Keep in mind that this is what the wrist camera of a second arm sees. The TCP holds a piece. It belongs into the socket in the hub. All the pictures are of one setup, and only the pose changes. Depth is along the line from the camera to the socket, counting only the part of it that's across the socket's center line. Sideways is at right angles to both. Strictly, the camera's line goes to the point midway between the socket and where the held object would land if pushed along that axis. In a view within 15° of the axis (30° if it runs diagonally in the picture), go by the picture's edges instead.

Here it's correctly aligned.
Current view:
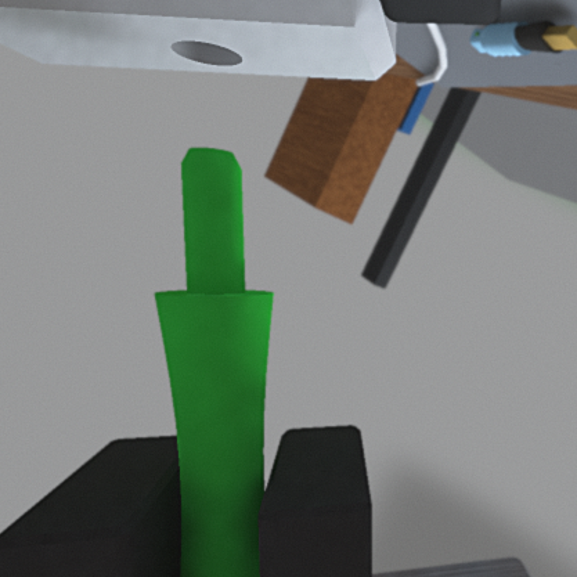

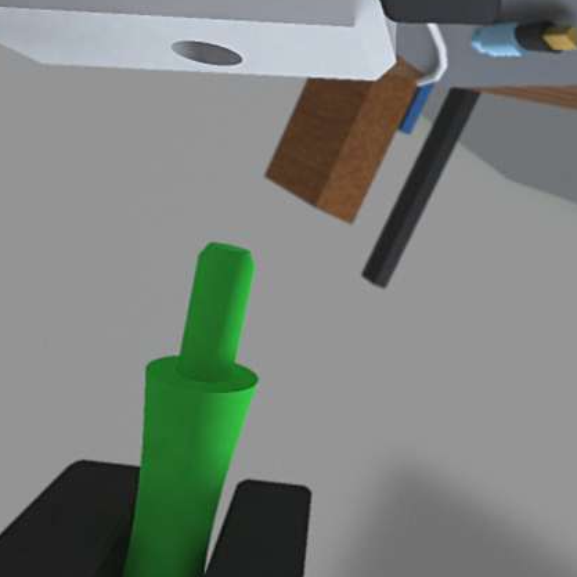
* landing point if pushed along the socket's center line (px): (223, 59)

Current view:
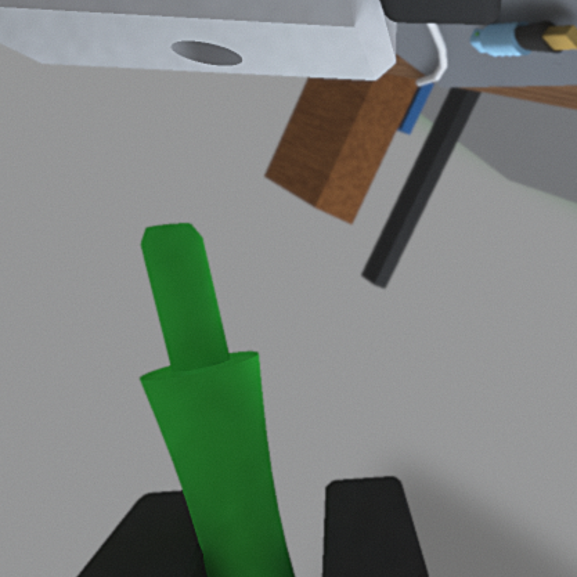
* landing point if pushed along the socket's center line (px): (160, 45)

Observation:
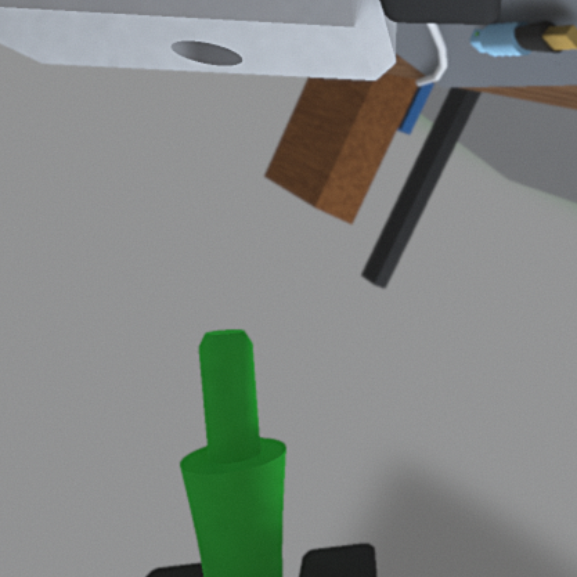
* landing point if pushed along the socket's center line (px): (215, 65)

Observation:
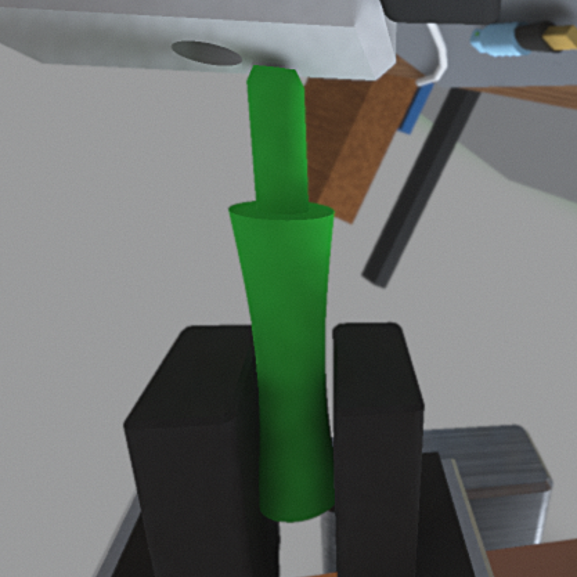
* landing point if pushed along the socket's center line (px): (274, 60)
